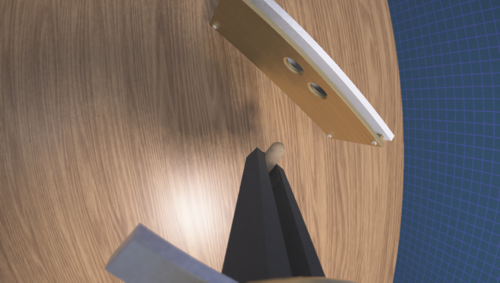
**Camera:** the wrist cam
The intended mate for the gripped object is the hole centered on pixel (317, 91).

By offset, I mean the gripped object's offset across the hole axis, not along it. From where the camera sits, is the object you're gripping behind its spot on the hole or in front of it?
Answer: Behind

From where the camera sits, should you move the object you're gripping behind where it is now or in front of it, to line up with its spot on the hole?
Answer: In front

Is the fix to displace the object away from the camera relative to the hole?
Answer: No
